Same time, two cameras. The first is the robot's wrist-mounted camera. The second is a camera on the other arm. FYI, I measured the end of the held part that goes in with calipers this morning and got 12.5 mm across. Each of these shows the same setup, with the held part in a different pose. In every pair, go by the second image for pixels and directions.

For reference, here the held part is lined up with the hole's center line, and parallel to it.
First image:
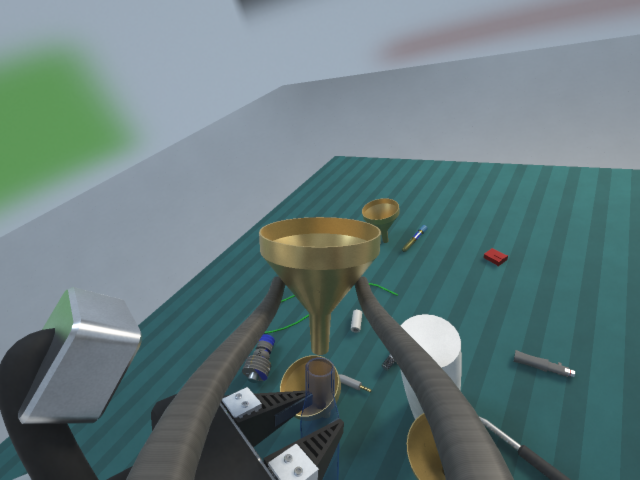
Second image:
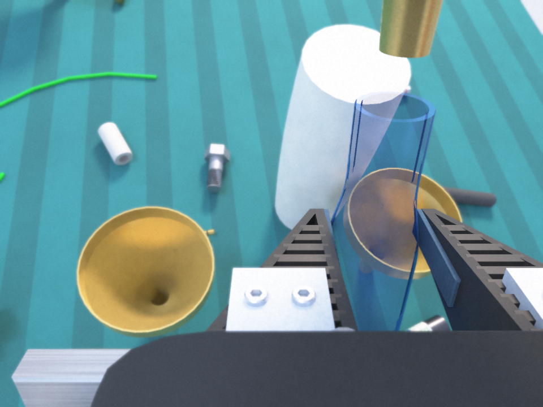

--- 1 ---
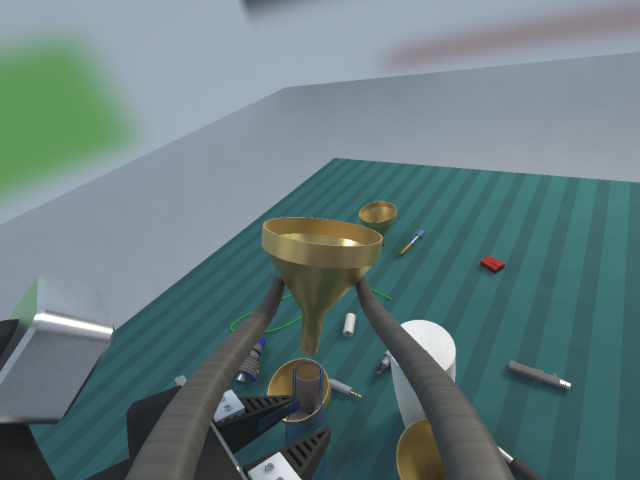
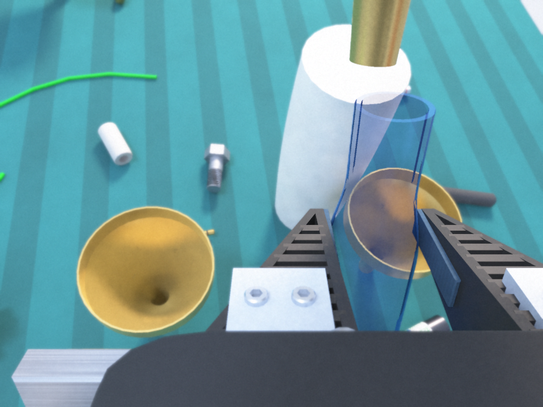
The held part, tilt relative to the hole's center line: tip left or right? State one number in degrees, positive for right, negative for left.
-0.9
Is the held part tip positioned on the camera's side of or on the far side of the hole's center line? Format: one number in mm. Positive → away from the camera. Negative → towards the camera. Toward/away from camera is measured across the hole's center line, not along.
2.9
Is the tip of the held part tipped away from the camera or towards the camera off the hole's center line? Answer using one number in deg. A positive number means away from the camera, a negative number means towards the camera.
-4.3
